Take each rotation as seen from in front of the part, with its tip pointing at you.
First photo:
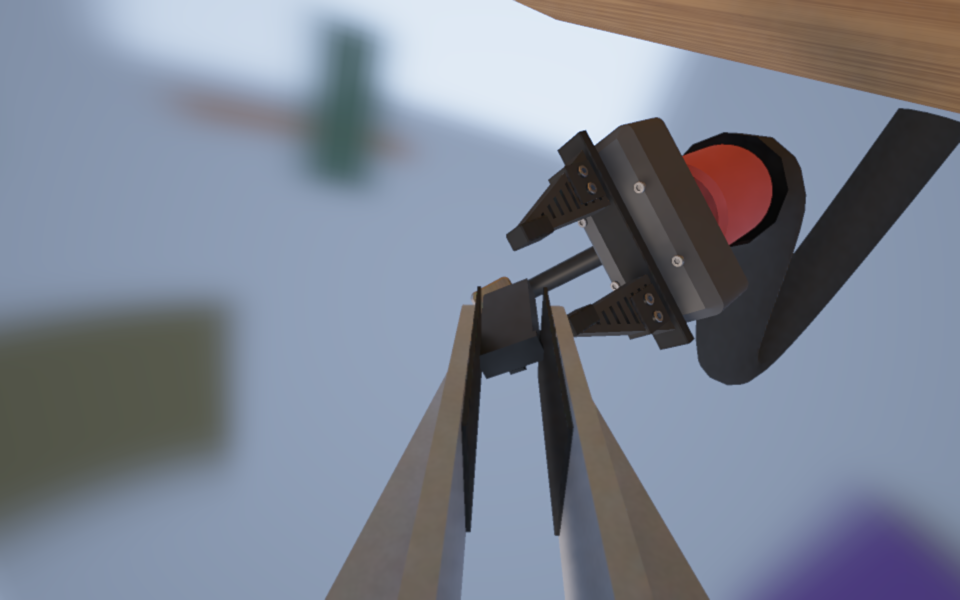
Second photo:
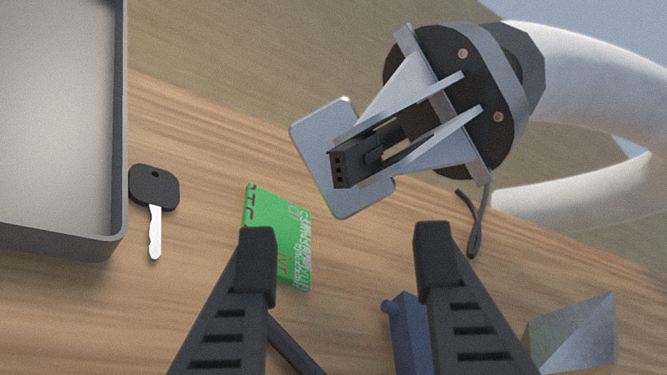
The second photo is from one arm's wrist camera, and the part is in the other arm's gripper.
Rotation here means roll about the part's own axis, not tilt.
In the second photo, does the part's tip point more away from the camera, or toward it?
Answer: Toward
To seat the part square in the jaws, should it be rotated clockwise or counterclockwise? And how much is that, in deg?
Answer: Counterclockwise, 25 deg
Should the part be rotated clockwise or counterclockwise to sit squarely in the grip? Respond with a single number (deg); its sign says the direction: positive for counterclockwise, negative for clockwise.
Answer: 25
